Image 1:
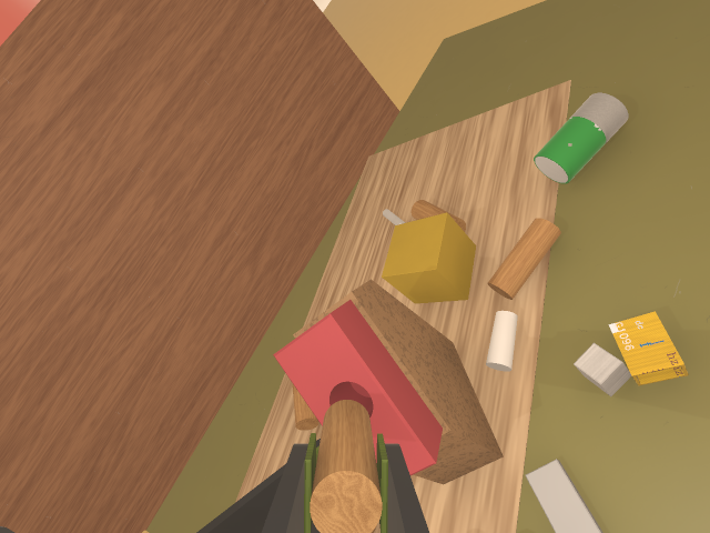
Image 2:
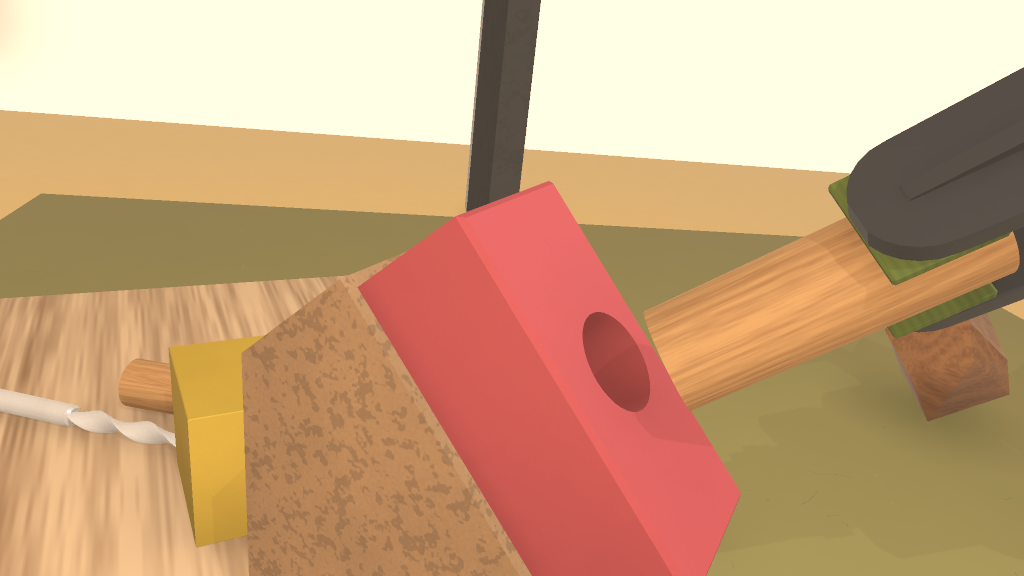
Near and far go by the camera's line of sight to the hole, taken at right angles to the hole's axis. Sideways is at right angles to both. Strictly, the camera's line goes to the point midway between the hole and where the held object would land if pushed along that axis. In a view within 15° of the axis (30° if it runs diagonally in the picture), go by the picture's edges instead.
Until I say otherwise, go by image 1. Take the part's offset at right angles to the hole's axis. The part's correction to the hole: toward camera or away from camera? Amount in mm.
Toward camera, 2.5 mm.
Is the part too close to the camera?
No.
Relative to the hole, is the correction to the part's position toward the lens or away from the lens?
Toward the lens
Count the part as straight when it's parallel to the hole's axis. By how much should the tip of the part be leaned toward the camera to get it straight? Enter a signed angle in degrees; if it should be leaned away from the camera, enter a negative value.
17°
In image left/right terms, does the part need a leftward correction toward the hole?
Yes
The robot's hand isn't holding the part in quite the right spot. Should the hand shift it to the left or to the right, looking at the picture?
It should shift it to the left.
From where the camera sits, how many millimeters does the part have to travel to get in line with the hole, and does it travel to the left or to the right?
3.3 mm, to the left
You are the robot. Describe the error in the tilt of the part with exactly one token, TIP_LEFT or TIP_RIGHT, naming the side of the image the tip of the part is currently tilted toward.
TIP_LEFT
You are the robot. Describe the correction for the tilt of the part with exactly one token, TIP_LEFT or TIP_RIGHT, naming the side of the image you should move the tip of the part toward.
TIP_RIGHT
